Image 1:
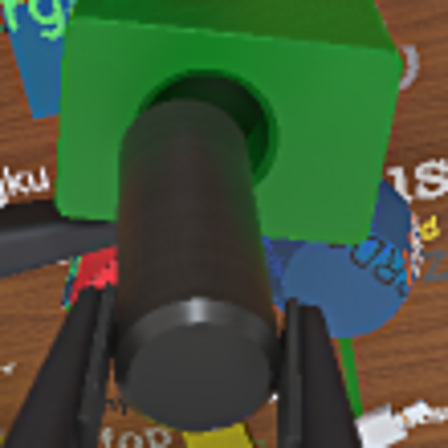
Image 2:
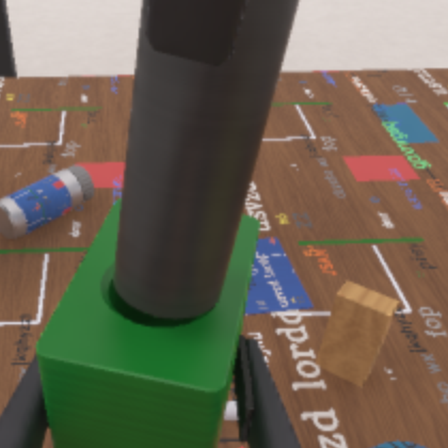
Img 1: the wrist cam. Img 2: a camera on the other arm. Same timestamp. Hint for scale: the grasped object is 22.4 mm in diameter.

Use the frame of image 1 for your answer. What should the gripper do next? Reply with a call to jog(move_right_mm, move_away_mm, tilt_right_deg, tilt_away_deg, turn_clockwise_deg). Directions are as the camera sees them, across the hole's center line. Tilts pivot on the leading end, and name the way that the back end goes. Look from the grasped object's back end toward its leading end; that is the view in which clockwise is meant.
jog(3.8, -1.7, -4, -6, 0)
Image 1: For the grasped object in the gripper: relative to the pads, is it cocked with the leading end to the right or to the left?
left
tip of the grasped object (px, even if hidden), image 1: (182, 153)
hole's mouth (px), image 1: (204, 139)
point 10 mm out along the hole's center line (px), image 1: (204, 162)
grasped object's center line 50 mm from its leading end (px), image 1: (195, 326)
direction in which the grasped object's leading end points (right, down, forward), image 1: [-0.03, -0.57, 0.82]
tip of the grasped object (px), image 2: (166, 289)
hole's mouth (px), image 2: (160, 285)
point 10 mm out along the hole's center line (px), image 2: (162, 247)
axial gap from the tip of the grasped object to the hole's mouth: 2.3 mm
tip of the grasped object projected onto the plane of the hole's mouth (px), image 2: (165, 297)
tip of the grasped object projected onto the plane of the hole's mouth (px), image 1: (183, 147)
